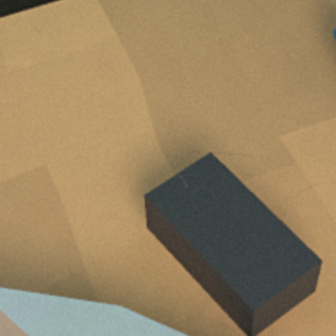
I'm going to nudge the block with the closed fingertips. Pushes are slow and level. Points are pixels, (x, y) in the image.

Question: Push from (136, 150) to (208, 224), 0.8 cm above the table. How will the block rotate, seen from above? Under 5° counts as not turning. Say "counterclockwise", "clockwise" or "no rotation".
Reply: no rotation
